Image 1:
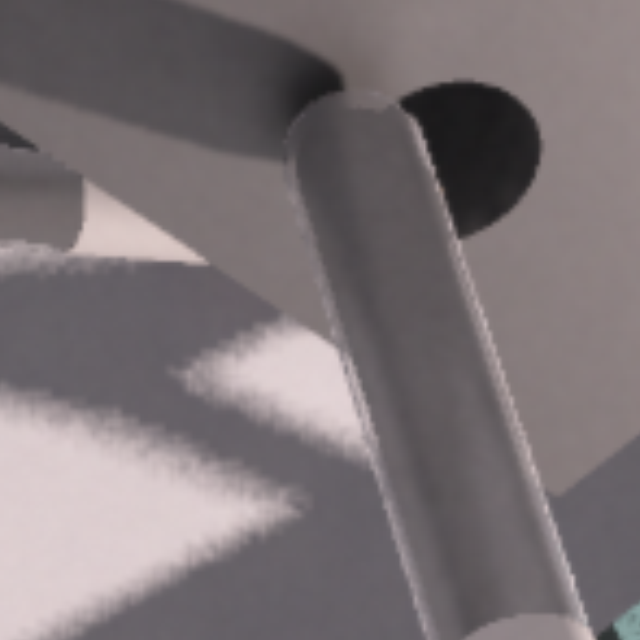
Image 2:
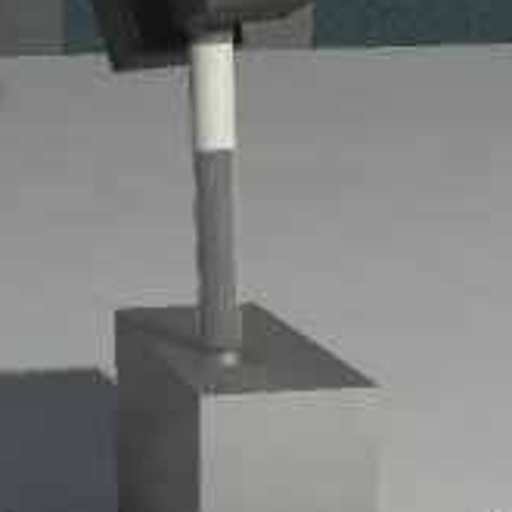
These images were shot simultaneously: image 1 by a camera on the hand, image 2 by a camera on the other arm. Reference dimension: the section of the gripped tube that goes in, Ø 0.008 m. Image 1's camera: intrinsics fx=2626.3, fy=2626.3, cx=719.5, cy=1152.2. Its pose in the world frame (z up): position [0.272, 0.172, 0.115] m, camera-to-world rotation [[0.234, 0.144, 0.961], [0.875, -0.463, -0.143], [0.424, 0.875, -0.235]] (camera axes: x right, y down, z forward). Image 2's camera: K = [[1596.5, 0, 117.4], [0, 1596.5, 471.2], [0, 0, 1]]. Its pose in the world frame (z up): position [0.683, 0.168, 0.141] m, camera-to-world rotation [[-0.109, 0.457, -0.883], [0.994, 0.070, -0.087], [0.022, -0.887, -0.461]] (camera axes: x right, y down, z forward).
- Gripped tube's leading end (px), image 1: (348, 142)
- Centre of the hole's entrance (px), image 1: (444, 165)
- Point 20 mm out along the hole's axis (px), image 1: (545, 420)
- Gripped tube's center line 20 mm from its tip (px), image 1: (435, 410)
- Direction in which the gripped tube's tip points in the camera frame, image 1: [-0.29, -0.87, 0.41]
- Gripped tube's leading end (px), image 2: (219, 345)
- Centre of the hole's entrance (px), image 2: (237, 358)
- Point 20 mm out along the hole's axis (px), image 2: (238, 252)
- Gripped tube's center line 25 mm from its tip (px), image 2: (215, 214)
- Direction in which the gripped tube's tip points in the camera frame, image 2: [0.05, 0.96, 0.26]
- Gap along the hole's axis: 1.3 mm
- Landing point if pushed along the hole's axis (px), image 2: (219, 352)
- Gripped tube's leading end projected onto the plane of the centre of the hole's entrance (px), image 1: (342, 126)
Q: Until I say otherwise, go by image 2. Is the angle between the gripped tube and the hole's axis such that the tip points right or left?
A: Right
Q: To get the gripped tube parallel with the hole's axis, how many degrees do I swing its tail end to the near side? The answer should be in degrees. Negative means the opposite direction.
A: 0
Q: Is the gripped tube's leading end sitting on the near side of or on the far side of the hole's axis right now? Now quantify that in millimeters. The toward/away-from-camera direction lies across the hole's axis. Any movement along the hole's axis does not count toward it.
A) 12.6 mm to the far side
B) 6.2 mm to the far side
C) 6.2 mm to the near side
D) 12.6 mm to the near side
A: B
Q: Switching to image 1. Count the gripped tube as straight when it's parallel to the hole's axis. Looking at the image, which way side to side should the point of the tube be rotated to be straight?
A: Left
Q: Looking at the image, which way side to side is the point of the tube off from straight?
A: Right
